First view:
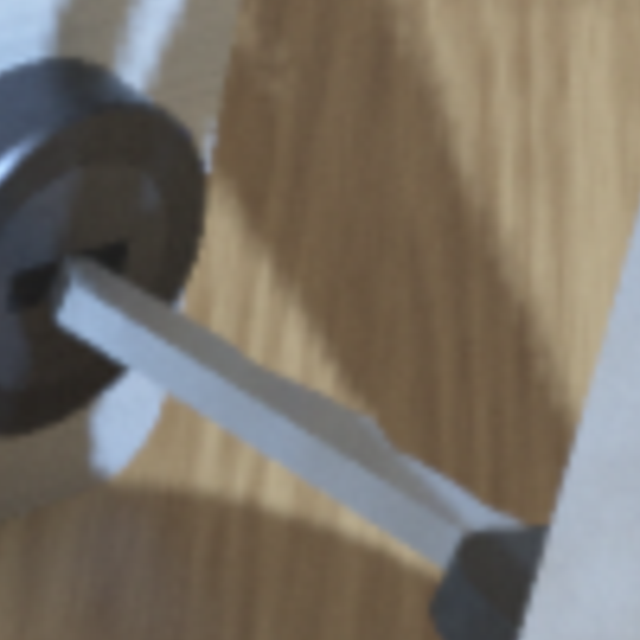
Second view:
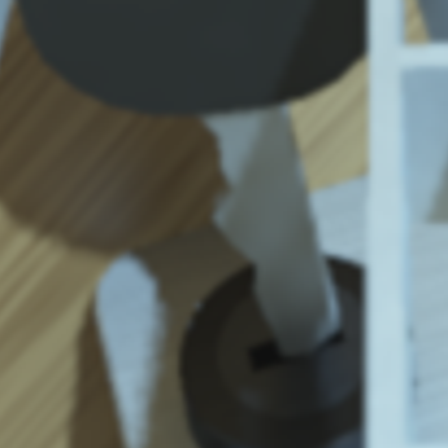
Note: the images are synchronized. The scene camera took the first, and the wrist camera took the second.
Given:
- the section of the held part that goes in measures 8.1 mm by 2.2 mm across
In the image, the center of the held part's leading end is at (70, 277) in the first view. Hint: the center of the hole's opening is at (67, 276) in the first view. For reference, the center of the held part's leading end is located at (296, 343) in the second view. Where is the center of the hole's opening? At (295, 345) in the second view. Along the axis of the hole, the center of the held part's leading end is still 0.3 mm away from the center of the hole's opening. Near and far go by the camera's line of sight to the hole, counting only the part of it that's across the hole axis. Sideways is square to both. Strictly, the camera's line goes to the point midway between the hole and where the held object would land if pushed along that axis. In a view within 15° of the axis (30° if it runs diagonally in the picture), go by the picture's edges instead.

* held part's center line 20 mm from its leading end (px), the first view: (342, 451)
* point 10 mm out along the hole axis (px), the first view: (187, 365)
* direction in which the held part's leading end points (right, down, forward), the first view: [-0.67, -0.43, 0.60]
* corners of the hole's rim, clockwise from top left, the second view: (245, 348), (336, 317), (346, 341), (253, 373)
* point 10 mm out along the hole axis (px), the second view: (287, 269)
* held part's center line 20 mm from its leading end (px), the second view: (256, 192)
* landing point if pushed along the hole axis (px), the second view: (296, 345)
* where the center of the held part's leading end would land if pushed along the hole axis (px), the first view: (66, 275)
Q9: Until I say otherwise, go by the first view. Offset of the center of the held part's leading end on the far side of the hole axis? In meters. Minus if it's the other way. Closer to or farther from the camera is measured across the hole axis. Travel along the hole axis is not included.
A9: 0.000
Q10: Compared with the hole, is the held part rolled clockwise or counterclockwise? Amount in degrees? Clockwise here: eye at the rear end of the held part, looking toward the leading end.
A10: 19° clockwise
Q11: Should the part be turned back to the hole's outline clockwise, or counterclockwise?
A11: counterclockwise
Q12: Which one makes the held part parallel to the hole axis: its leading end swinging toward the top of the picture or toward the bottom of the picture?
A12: up
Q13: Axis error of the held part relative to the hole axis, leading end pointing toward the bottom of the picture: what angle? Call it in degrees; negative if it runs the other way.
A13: +3
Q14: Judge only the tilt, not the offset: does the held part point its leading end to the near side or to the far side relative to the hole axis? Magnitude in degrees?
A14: 4° to the near side
